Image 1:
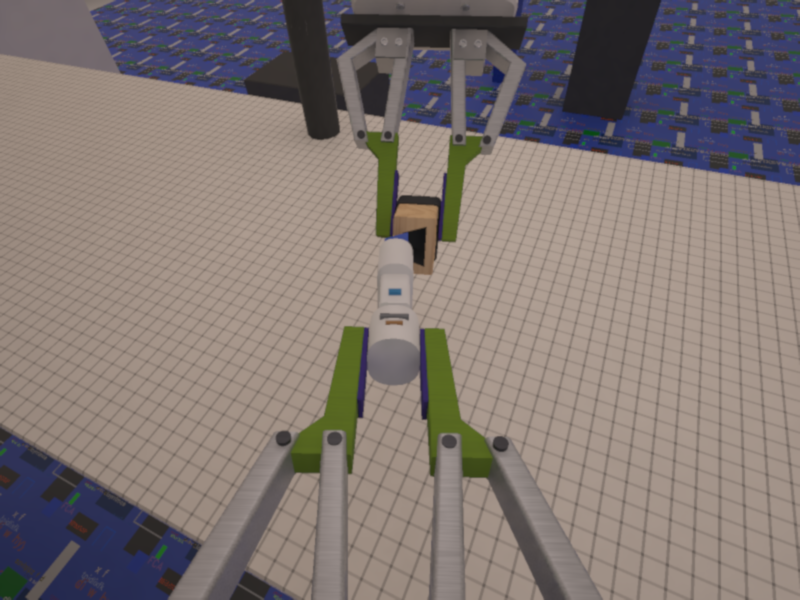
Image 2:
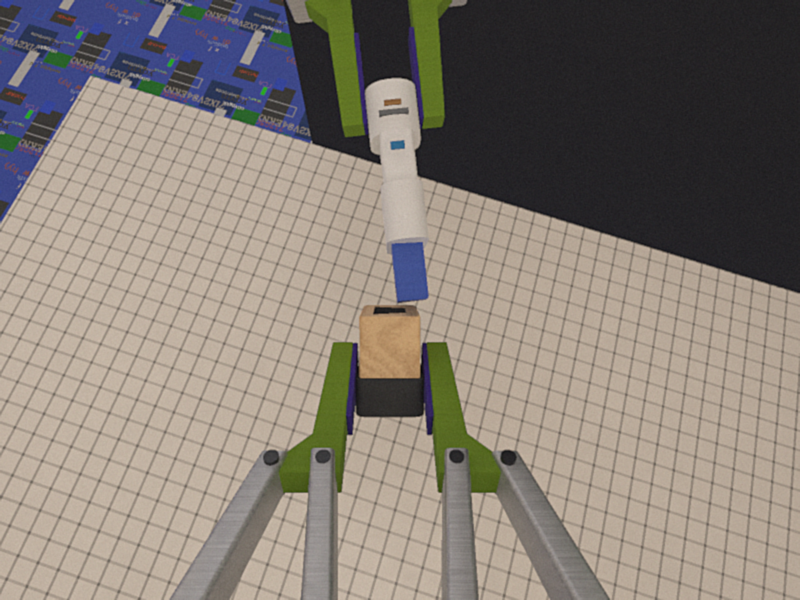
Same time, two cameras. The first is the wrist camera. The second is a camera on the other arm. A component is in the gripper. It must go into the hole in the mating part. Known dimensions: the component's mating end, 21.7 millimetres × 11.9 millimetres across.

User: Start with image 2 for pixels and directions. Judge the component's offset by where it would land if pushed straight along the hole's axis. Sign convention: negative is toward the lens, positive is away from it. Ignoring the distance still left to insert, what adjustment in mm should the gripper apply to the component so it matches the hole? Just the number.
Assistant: -1.3

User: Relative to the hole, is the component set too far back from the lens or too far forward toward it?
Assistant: Too far back from the lens, 1.3 mm.

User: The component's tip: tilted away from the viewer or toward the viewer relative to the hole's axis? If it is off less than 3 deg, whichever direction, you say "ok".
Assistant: Toward

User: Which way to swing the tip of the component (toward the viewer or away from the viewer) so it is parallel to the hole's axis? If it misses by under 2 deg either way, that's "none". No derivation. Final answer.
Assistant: Away

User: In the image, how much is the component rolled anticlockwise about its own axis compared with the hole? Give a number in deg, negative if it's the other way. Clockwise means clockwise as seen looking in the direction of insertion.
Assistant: 0

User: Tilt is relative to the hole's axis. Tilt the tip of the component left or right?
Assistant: Left

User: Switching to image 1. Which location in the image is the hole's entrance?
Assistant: [413, 246]

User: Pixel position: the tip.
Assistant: [396, 249]

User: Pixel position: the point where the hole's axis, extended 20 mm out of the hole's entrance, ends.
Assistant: [410, 261]

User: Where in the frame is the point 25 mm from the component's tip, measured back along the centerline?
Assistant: [395, 276]

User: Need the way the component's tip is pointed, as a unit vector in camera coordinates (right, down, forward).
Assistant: [0.02, -0.60, 0.80]

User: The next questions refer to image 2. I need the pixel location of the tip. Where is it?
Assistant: [412, 300]

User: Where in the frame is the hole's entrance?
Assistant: [389, 310]

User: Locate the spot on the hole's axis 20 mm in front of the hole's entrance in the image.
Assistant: [389, 258]

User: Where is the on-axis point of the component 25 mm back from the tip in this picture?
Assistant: [405, 237]

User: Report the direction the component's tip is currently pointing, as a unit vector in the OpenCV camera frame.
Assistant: [0.11, 0.99, -0.05]

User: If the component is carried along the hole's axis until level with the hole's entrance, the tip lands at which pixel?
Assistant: [412, 309]

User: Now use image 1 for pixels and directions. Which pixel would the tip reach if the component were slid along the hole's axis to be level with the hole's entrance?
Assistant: [396, 247]

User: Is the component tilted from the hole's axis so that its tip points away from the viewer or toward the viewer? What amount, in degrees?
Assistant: 8 deg toward

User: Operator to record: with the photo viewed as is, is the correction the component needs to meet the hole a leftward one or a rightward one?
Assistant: Rightward

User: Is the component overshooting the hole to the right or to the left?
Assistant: left
